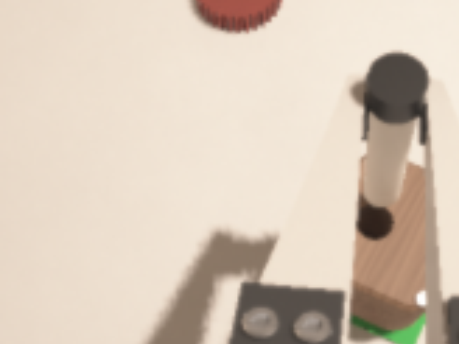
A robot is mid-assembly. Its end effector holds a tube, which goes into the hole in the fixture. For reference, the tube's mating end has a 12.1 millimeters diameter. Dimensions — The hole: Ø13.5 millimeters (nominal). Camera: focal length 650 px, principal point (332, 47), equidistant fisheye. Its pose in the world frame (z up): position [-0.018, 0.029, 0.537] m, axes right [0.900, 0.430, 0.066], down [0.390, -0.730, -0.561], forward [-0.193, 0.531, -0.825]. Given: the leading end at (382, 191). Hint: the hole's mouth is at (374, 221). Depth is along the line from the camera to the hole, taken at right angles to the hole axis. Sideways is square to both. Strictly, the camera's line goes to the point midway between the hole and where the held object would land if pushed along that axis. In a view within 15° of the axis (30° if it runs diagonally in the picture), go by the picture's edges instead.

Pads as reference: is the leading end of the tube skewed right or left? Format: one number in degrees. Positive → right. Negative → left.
0
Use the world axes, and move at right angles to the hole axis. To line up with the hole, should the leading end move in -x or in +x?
+x
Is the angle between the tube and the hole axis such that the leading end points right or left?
Right
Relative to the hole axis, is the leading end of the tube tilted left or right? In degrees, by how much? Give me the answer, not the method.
Right, 4°
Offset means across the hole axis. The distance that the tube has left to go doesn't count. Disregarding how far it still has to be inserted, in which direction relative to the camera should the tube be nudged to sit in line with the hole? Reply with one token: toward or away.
toward
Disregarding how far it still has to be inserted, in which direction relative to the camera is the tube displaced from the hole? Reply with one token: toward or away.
away
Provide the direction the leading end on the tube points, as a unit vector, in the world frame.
[0.07, 0.03, -1.00]
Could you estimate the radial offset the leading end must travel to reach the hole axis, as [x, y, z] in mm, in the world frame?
[1.7, -4.9, 0.0]
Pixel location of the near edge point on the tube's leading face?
(376, 205)
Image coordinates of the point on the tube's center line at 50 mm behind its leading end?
(392, 118)
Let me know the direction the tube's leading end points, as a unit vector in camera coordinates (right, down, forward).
[0.01, 0.57, 0.82]
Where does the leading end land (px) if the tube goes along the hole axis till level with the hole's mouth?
(375, 207)
